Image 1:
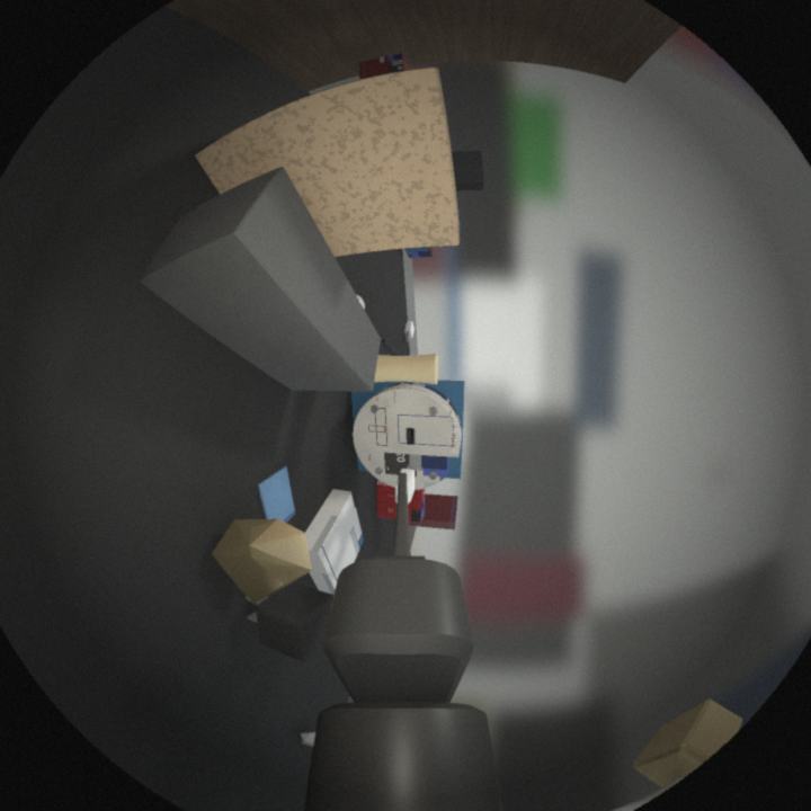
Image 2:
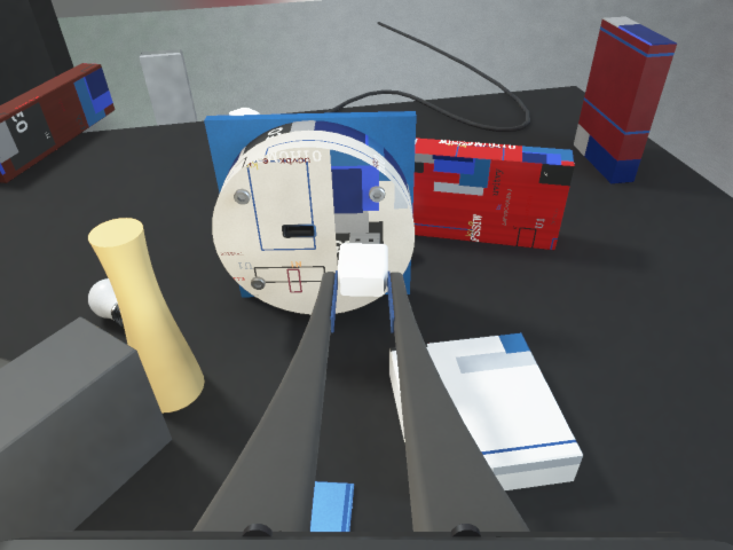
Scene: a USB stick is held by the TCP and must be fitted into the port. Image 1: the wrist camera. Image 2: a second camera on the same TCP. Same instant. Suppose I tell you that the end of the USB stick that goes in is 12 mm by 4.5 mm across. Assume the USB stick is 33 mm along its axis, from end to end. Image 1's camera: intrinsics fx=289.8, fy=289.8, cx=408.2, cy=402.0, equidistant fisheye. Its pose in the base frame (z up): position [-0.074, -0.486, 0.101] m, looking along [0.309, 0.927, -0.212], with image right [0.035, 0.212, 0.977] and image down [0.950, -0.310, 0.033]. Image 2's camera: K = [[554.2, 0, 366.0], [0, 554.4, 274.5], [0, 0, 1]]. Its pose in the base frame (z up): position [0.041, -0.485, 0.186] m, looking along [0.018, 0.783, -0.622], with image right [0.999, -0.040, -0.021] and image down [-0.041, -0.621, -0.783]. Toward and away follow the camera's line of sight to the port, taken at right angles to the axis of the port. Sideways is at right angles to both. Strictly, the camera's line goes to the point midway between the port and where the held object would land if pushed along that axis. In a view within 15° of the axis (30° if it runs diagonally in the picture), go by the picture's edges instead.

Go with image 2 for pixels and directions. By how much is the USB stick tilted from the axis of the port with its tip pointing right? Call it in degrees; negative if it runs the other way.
2

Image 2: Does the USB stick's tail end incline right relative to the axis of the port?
no

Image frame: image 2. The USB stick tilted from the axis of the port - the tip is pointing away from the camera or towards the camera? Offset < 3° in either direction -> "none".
none

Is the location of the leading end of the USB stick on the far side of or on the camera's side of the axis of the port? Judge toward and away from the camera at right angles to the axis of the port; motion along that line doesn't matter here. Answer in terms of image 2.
camera's side
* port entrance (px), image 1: [410, 436]
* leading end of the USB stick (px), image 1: [410, 472]
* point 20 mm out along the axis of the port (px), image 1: [404, 447]
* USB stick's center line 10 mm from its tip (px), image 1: [408, 478]
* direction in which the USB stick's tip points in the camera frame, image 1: [0.18, -0.25, 0.95]
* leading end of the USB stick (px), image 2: [364, 237]
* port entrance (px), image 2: [299, 231]
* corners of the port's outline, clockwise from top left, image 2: [283, 226], [313, 225], [314, 235], [284, 236]
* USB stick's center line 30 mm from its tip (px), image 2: [362, 281]
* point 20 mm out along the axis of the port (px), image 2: [294, 259]
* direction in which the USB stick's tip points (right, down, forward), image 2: [0.03, -0.59, 0.80]
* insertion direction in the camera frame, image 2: [0.00, -0.62, 0.78]
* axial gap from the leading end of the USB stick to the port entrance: 6.5 mm
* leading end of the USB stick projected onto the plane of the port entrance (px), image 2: [364, 228]
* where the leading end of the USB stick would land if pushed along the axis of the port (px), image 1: [412, 468]
